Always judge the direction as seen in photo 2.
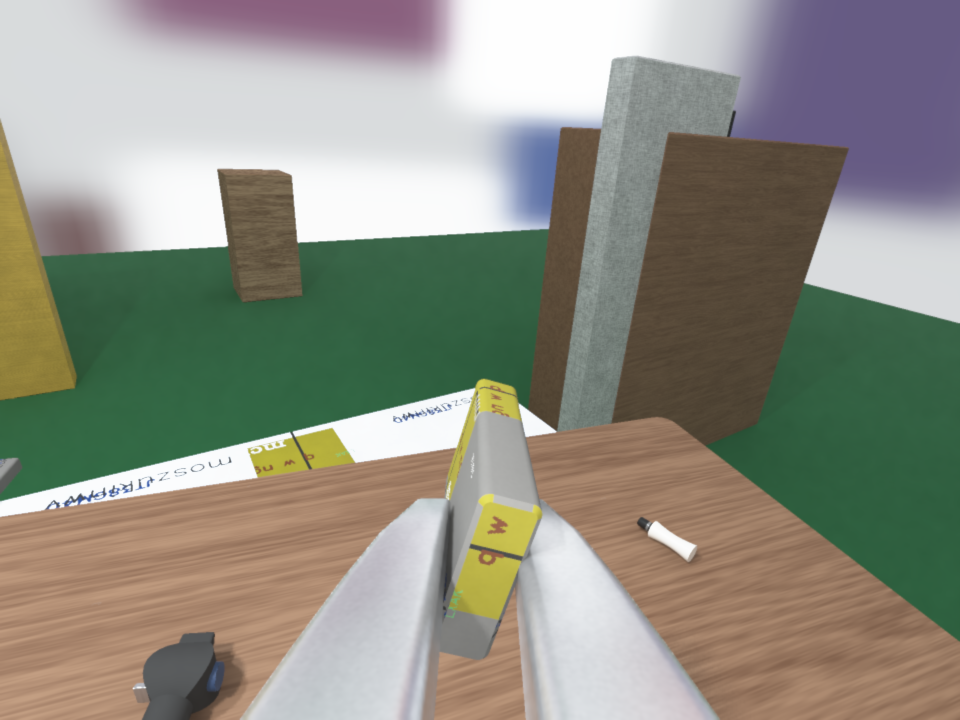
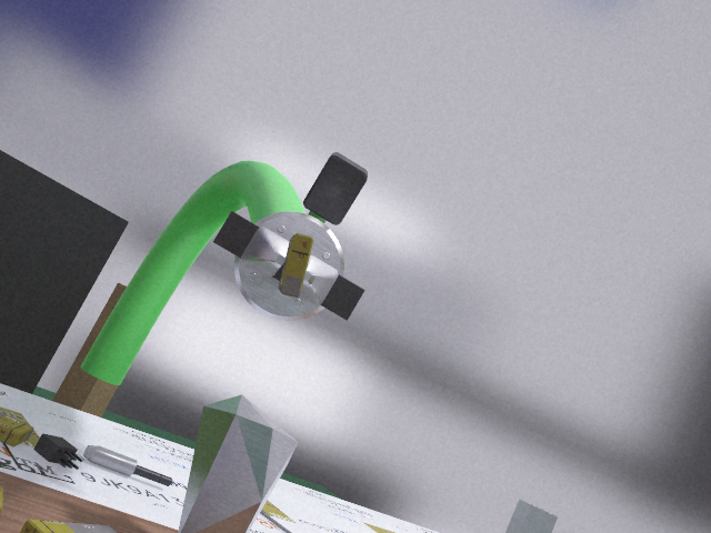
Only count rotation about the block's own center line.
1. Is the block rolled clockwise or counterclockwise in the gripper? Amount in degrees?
16.7° counterclockwise
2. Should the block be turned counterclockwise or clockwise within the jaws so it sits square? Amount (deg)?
16.7° clockwise
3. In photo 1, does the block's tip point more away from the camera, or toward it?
Away
